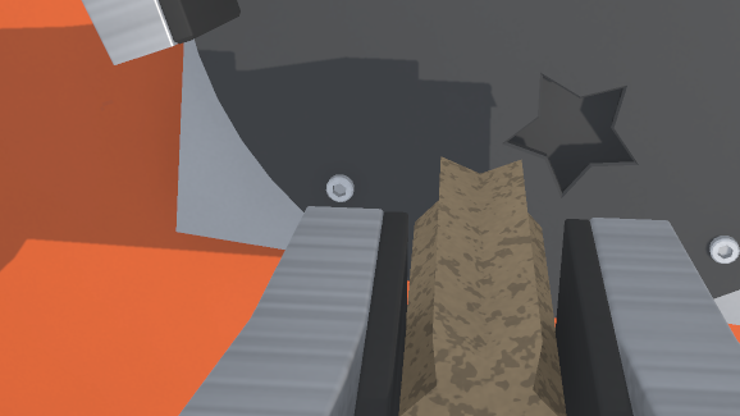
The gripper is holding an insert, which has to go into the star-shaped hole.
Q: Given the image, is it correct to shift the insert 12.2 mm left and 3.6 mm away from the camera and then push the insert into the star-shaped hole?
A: No. That move goes the wrong way. Swing the insert's tail end 4° left and 3° towards the camera, pivoting on its tip. Roll it 6° clockwise, as seen from its tail end. Move the insert 12.2 mm right and 3.6 mm away from the camera. Then slide it straight in.
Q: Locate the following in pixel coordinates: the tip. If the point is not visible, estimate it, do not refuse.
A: [478, 206]
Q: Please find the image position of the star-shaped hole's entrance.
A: [573, 133]
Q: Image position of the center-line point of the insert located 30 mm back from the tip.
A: [482, 360]
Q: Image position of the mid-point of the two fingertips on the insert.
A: [482, 294]
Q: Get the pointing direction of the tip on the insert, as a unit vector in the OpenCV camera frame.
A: [0.07, -0.39, 0.92]
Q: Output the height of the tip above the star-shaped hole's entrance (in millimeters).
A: 33.7 mm
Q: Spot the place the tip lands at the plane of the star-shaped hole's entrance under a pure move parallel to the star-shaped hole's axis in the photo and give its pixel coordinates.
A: [491, 109]
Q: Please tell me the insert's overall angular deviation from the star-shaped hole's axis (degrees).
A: 5°
